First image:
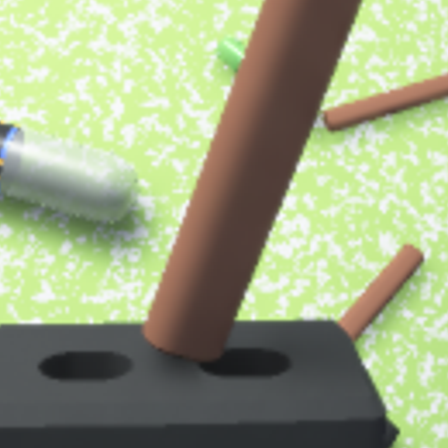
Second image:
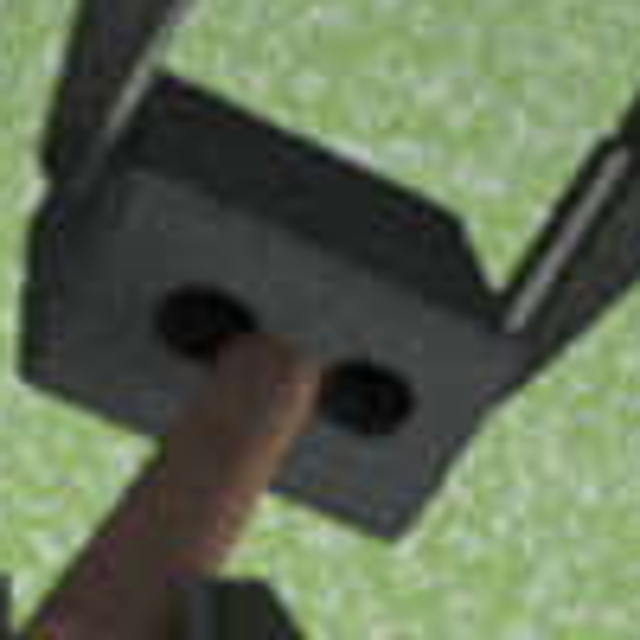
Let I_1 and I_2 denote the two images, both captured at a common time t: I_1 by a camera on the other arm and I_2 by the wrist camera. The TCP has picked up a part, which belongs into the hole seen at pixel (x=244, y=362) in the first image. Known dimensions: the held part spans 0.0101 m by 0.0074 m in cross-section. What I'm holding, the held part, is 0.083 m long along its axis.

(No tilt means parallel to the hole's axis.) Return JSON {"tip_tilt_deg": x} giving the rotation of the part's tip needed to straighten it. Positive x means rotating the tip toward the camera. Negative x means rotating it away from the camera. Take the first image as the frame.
{"tip_tilt_deg": 4}

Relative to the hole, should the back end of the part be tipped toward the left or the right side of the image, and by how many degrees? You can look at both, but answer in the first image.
Toward the left side, 19 degrees

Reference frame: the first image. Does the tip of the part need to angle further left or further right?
Further right

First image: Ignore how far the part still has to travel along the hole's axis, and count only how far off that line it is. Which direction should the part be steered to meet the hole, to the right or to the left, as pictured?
It should be steered to the right.

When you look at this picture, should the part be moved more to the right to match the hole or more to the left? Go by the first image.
right

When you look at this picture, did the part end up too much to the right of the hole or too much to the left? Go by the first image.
left

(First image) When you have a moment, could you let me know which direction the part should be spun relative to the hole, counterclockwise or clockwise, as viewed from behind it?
Clockwise

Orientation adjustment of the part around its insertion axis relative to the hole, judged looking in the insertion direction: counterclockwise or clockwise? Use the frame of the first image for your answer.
clockwise

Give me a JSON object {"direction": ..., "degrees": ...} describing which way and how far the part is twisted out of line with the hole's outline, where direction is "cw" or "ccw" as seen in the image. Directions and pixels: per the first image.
{"direction": "ccw", "degrees": 6}
